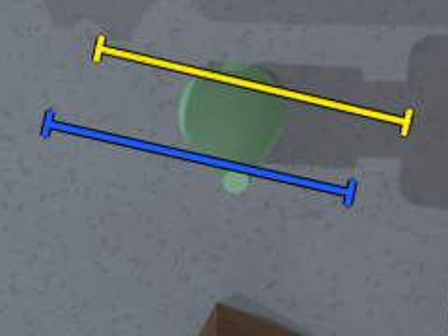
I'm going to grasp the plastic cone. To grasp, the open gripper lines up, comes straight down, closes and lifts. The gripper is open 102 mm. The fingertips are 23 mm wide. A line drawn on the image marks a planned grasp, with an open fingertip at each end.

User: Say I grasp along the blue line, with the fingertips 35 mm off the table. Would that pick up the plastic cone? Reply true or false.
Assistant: true
